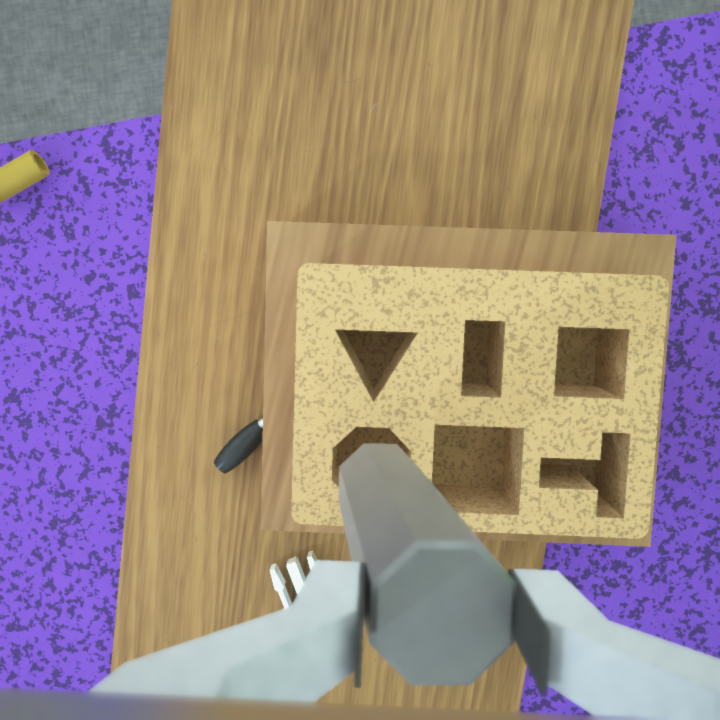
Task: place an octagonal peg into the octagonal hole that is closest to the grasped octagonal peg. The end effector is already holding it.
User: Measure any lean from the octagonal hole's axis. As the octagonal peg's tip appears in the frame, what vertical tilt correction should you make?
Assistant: Tip tilted up

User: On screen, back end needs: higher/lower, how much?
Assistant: Lower, 4°

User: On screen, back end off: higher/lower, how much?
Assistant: Higher, 4°

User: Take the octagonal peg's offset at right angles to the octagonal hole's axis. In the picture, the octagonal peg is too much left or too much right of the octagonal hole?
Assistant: Too much right

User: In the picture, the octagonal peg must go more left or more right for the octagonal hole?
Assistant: More left

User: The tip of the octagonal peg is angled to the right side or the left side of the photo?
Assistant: It is angled to the left side.

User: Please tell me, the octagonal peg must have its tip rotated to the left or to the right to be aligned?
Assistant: To the right.

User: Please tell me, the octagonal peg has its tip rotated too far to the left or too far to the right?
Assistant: Too far to the left.
